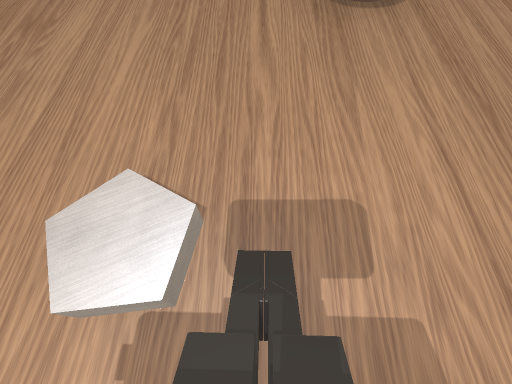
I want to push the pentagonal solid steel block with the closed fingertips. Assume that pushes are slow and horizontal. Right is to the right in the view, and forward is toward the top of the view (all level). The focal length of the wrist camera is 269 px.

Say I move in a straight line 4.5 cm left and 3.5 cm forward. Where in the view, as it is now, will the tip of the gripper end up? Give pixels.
(180, 204)

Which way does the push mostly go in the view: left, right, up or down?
left

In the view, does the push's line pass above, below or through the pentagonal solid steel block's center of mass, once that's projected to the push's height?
Above it

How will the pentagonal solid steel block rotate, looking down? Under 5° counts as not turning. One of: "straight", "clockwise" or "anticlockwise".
anticlockwise
